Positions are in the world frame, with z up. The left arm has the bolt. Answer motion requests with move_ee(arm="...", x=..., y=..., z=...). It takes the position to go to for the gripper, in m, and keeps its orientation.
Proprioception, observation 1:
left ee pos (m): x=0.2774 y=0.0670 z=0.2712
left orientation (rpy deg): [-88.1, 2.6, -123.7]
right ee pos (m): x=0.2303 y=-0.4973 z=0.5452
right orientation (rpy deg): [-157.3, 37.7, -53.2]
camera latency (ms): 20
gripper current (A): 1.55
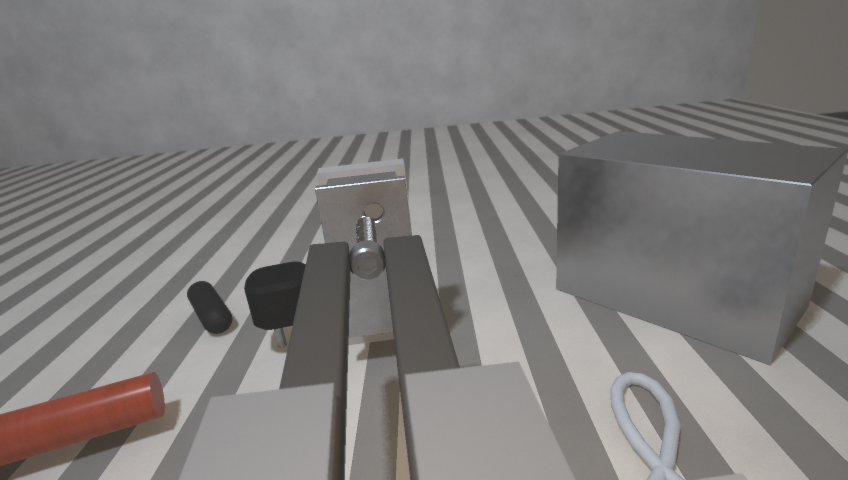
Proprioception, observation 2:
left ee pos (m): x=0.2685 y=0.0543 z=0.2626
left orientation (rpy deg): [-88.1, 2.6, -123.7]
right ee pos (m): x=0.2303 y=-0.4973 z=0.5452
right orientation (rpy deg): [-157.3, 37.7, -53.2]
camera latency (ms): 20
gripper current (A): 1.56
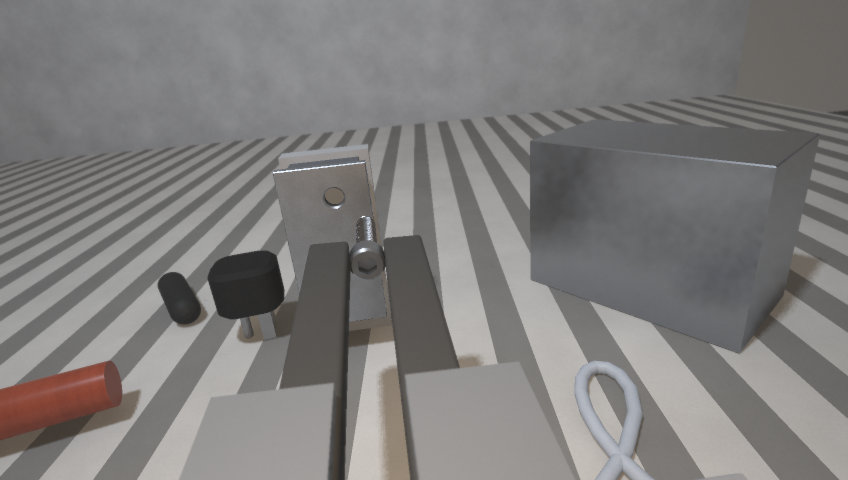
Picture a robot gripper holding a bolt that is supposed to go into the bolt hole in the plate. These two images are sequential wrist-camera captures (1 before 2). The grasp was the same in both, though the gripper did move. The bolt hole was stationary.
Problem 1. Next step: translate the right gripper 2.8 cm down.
move_ee(arm="right", x=0.2303, y=-0.4973, z=0.5172)
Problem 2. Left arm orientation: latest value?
[-88.1, 2.6, -123.7]
